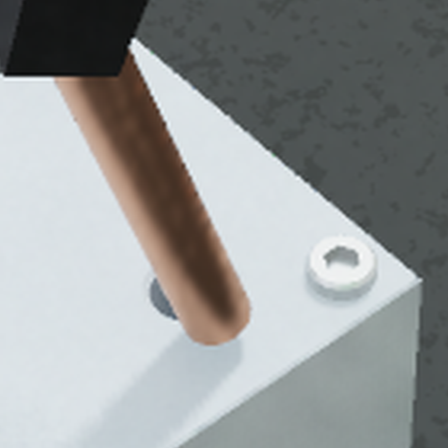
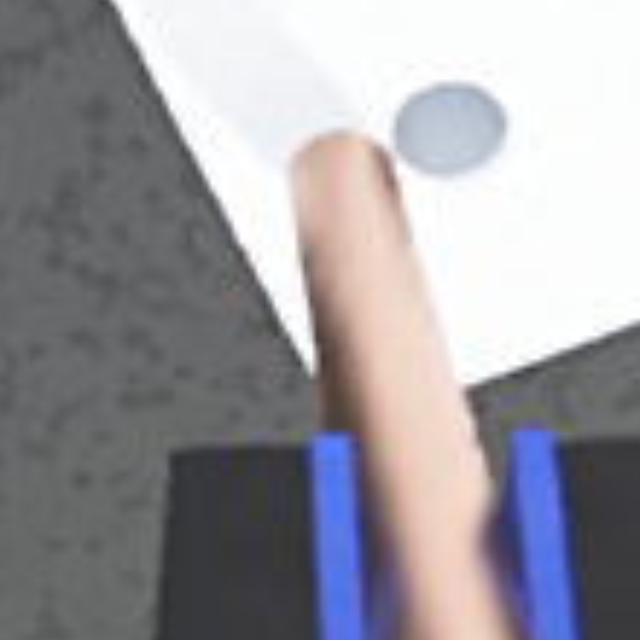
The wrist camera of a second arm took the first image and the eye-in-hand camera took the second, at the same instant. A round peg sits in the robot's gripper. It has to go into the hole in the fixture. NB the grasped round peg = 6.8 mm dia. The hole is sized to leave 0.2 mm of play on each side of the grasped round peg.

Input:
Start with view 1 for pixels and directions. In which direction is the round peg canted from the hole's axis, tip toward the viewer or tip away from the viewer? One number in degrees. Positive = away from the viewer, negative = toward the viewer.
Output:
+4

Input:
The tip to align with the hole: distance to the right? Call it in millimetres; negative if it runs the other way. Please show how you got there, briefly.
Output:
Tip at x=217, y=315, hole at x=186, y=287
Gap along the axis ≈ 2.9 mm
Pushed straight in, it lands at x=217, y=334
Its miss has a component of 29.7 px to the right
Scale that way ≈ 10.52 px/mm
Offset = 29.7 / 10.52 = 2.8 mm
Answer: -2.8

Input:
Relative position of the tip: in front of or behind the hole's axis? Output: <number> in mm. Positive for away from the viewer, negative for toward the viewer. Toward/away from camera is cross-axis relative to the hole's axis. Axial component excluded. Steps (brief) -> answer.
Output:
View 1: tip at x=217, y=315, hole at x=186, y=287
View 2: tip at x=341, y=184, hole at x=449, y=136
Let g be the gap along the axis, d the offset away from view 1's camera, and s the offset to the right in view 1
s ≈ 2.8 mm
In view 1 it looks -2.7 mm out along the axis: 0.65 g + 0.76 d - 0.01 s = -2.7
In view 2 it looks -6.6 mm across the axis (right is positive): 0.9 d - 0.44 s = -6.6
Solving: g = 2.9 mm, d = -6.0 mm
Answer: -6.0
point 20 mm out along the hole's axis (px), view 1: x=179, y=143
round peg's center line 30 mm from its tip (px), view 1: x=118, y=118
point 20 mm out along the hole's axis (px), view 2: x=487, y=340
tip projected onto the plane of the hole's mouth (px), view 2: x=338, y=156
